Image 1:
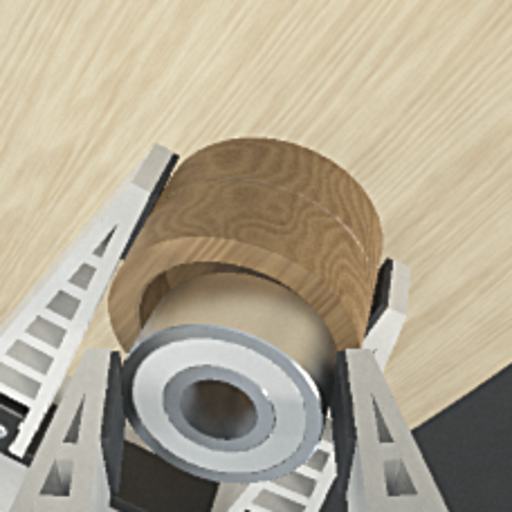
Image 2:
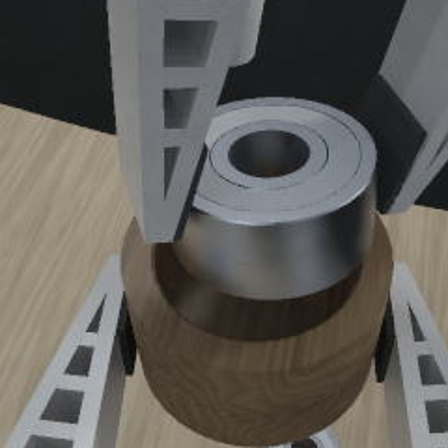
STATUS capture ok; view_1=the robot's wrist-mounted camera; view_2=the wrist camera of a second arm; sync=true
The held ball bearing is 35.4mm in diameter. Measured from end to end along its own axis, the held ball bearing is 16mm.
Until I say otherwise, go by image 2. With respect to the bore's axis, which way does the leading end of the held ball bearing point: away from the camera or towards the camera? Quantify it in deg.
towards, 9 degrees
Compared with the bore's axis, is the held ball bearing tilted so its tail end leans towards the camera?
no
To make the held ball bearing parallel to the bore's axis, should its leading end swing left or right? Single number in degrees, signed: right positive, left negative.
-3
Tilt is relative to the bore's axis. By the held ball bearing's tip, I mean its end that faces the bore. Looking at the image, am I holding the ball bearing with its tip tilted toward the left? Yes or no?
No
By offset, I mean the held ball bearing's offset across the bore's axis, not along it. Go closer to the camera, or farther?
Closer.
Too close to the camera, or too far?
Too far.
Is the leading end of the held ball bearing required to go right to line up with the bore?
no
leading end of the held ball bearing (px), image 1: [241, 354]
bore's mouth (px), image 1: [230, 337]
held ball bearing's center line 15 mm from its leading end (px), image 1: [219, 406]
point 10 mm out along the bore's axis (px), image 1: [215, 375]
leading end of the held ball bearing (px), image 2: [272, 226]
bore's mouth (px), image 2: [256, 253]
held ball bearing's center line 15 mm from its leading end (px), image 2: [269, 158]
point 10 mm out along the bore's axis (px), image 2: [257, 217]
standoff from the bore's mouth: 4.8 mm
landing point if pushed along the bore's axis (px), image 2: [271, 243]
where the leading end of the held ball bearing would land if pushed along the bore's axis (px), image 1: [247, 336]
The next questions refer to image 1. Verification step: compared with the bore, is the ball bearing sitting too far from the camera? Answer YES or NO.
NO
